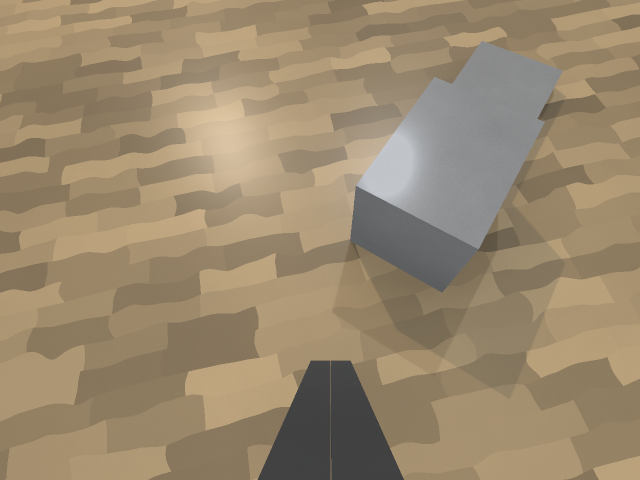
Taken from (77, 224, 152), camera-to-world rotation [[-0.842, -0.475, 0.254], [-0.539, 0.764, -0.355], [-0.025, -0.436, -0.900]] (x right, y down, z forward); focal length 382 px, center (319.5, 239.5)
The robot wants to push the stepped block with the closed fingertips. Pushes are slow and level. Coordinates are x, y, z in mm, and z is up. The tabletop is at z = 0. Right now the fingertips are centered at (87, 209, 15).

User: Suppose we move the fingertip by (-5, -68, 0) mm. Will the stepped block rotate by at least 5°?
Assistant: No

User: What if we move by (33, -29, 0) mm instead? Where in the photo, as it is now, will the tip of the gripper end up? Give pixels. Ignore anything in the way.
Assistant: (299, 253)

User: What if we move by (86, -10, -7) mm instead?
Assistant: (173, 235)
